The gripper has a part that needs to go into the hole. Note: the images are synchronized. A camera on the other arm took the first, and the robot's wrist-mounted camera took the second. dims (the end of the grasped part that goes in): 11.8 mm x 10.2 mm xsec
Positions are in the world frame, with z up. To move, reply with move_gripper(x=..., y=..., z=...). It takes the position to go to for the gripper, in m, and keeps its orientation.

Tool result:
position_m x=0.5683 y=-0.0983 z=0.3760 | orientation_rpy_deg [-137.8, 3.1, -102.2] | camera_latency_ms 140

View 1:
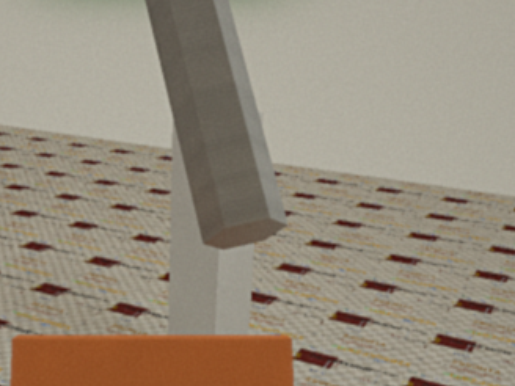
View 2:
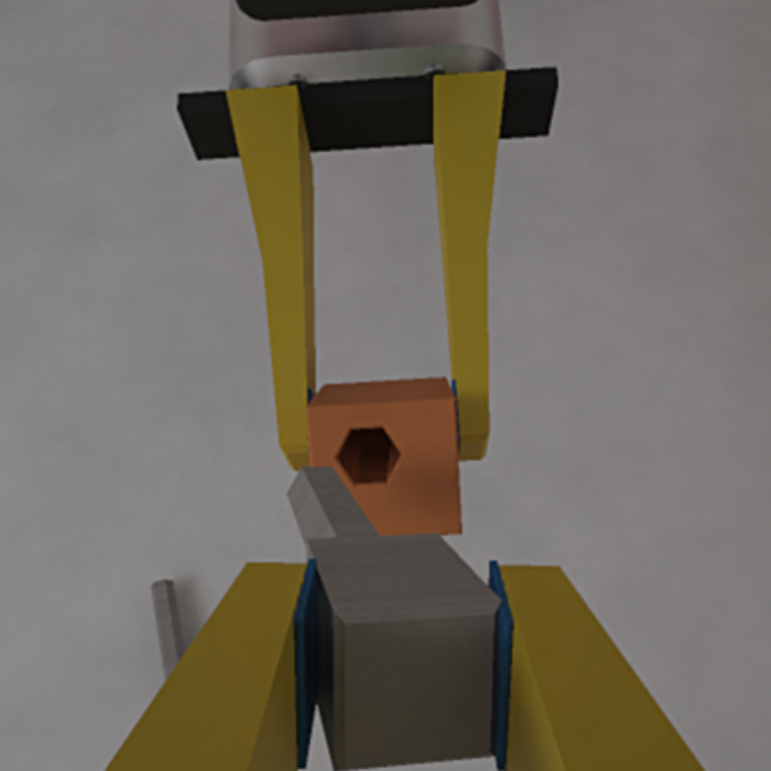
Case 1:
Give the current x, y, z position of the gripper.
x=0.5683 y=-0.0983 z=0.3760

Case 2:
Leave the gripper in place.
move_gripper(x=0.5683, y=-0.0983, z=0.3760)

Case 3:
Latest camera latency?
140 ms
